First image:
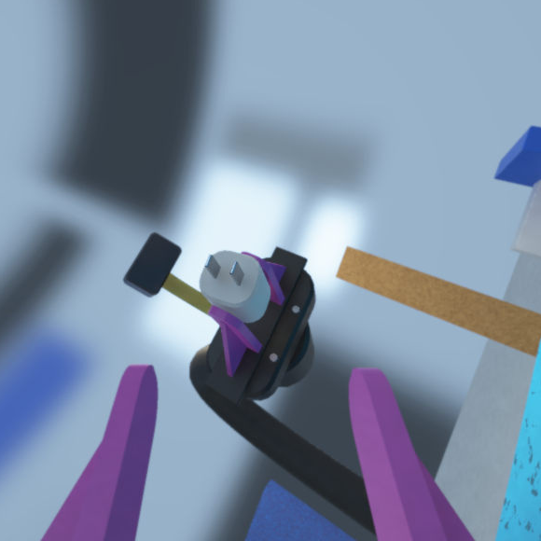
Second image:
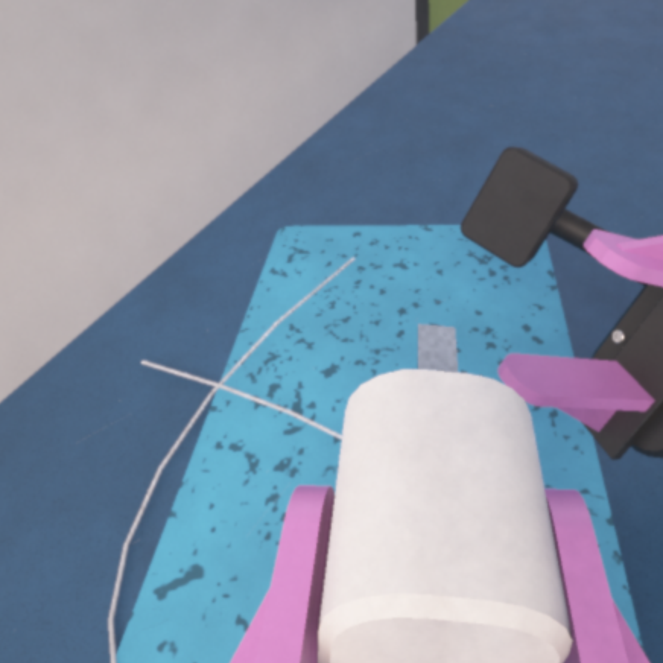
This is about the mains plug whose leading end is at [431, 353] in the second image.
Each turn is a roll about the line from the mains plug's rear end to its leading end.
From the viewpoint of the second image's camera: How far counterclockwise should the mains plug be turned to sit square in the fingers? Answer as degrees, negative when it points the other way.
8.1
